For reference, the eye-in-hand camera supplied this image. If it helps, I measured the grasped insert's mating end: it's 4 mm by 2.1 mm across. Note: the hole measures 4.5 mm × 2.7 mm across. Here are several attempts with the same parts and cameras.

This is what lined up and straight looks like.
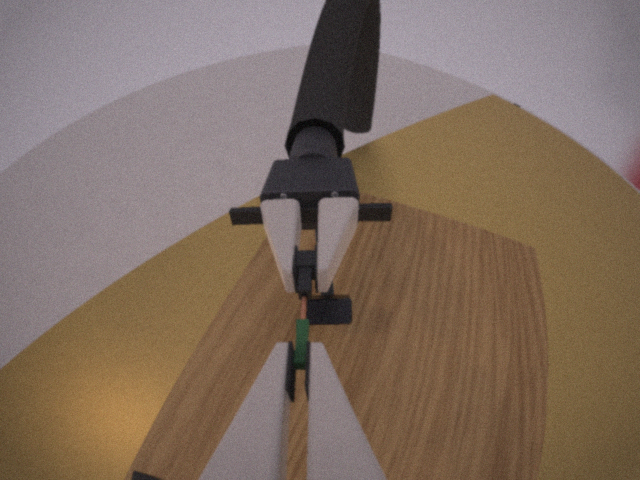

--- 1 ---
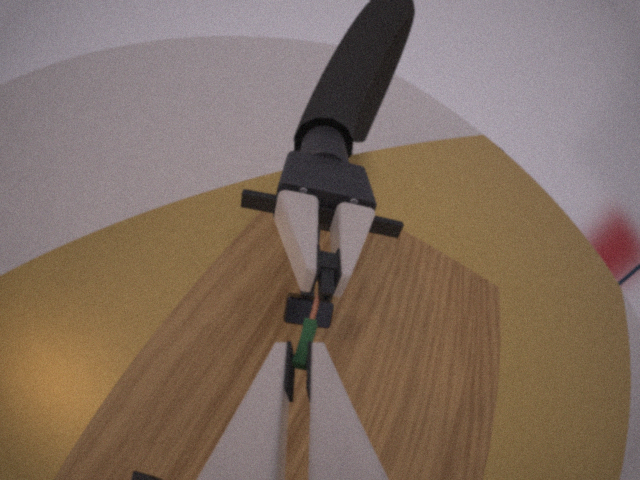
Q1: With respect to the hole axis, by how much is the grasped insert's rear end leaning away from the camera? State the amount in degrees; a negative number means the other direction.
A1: 3.6

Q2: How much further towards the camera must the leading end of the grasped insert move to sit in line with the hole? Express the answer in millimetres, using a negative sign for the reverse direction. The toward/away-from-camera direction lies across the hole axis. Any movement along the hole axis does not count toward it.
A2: -1

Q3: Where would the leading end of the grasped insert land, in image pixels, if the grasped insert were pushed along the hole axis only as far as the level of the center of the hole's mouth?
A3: [317, 296]

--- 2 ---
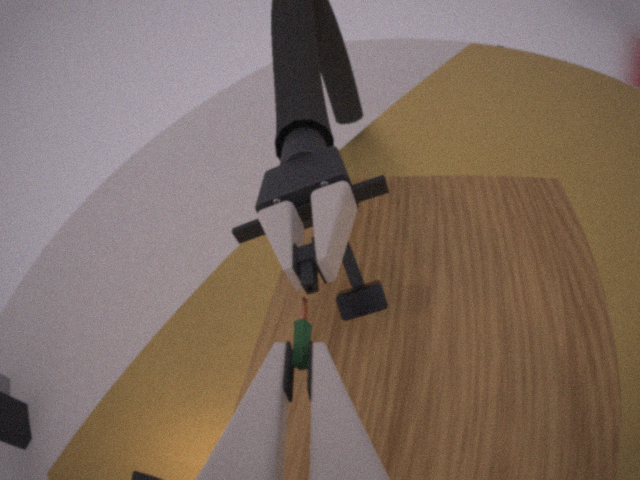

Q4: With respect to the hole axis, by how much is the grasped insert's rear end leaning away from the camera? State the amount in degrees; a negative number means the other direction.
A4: 1.4

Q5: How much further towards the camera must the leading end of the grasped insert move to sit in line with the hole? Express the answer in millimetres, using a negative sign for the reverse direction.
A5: 4

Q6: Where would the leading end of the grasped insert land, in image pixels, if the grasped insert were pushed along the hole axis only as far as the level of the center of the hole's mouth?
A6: [304, 295]

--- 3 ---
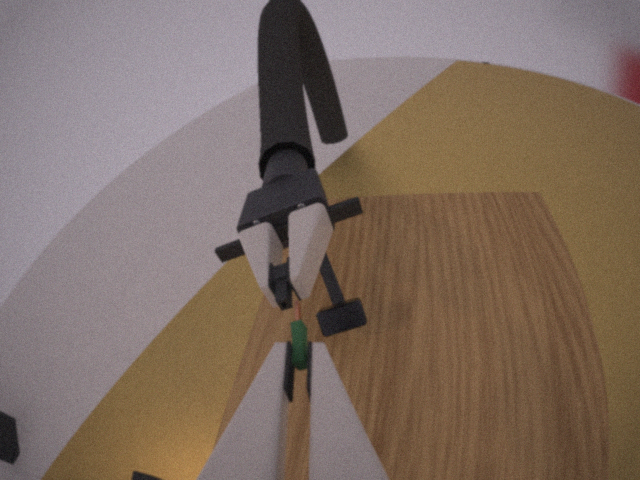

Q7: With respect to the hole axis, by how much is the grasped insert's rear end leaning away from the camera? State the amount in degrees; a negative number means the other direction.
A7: 0.0

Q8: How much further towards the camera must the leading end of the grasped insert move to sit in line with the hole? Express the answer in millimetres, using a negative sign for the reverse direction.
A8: -5

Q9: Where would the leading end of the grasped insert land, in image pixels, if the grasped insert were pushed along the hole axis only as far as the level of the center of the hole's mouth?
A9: [297, 297]

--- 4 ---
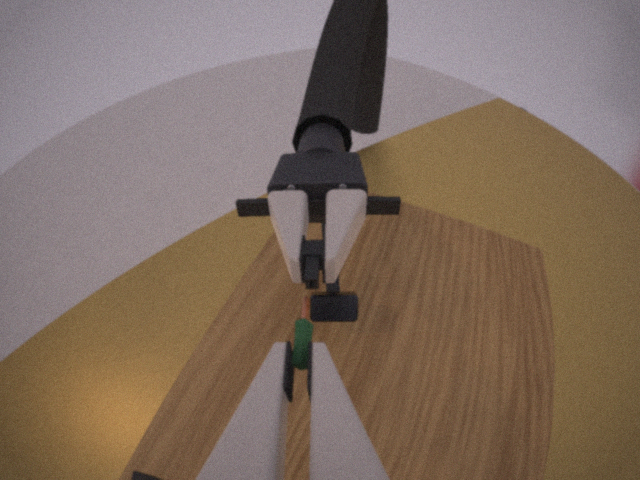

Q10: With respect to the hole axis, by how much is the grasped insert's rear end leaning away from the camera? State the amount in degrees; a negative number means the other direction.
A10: 2.3

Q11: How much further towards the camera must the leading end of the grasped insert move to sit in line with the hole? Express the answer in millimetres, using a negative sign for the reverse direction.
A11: 6

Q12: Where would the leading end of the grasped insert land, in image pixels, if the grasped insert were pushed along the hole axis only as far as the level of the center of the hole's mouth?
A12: [307, 292]

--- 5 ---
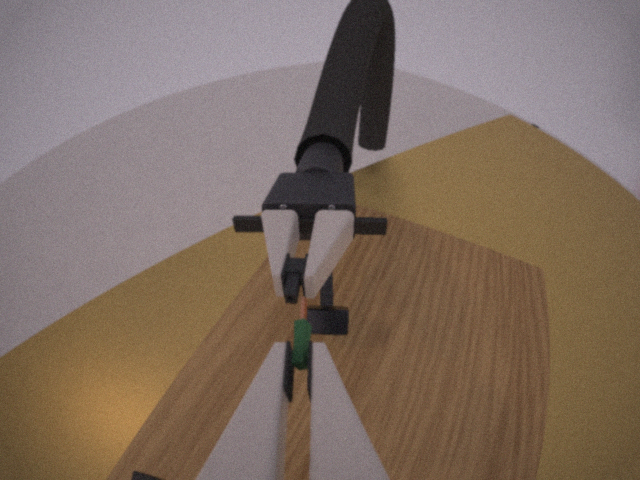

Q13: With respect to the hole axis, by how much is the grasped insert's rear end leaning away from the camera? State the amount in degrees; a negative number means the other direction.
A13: 2.4

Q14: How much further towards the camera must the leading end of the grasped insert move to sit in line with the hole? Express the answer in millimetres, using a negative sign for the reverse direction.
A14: -8

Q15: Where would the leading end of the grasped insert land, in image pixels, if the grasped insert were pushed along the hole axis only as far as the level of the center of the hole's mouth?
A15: [305, 290]

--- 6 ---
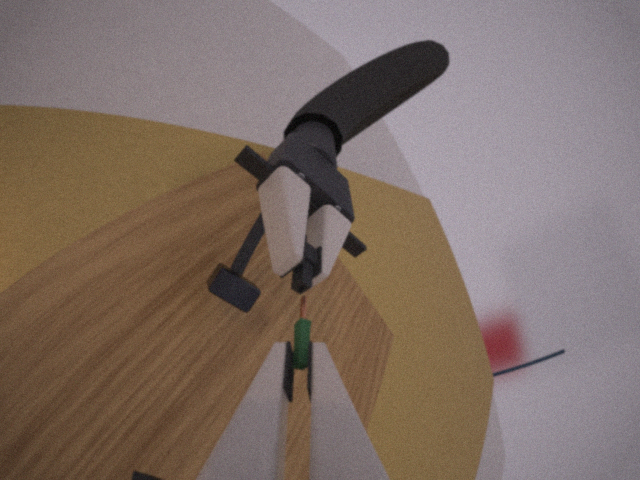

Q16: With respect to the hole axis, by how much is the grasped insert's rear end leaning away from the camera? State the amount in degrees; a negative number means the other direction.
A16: 1.9

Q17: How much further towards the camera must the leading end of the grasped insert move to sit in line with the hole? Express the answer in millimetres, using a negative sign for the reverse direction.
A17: 5

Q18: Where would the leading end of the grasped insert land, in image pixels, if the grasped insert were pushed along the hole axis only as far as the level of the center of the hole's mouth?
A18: [303, 295]

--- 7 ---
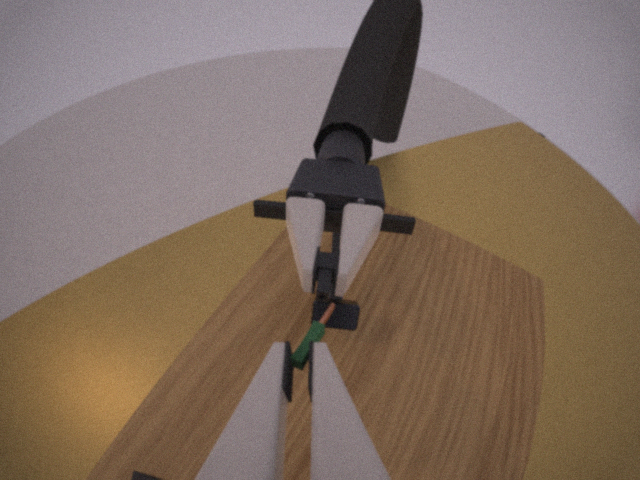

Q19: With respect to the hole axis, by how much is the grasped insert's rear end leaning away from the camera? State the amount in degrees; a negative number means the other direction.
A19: -1.0

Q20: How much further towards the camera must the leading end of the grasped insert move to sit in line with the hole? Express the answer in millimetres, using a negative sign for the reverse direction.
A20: 0

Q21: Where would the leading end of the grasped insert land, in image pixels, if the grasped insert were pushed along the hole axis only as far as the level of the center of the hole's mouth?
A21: [333, 298]
